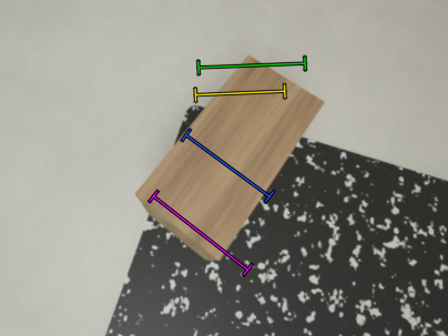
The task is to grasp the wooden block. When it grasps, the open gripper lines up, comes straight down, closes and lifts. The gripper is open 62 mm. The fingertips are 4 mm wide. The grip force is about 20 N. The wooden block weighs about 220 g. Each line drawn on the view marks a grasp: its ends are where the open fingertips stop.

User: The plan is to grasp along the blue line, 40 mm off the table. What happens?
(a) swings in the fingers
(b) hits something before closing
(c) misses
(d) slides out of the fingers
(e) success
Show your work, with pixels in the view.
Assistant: Open fingertips: (186, 135) and (269, 196)
Way in: clear.
The fingers overlap it by 36 mm from their tips.
Width at the pads: 48 mm
Once gripped, the pads press on it head-on.
Weight: about 220 g
Center of mass: (225, 165), 2 mm horizontally from the middle of where it's gripped
The pads can hold that.
Answer: e
